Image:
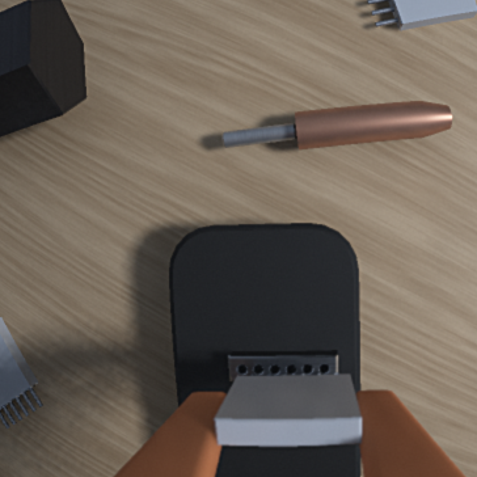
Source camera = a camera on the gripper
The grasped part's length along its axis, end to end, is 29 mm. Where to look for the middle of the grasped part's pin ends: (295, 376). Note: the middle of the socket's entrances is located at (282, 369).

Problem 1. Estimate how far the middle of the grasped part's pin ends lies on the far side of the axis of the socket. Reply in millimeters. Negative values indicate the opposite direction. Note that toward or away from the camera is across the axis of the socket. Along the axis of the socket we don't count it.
+0.4
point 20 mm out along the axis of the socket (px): (275, 403)
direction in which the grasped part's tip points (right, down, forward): [-0.02, 0.01, 1.00]
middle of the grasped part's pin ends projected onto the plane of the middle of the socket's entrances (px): (295, 373)
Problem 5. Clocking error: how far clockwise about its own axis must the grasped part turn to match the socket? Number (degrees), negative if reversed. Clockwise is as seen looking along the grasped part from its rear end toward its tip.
0
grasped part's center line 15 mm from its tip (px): (291, 401)
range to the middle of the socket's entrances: 10.0 cm
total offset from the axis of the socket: 2.8 mm
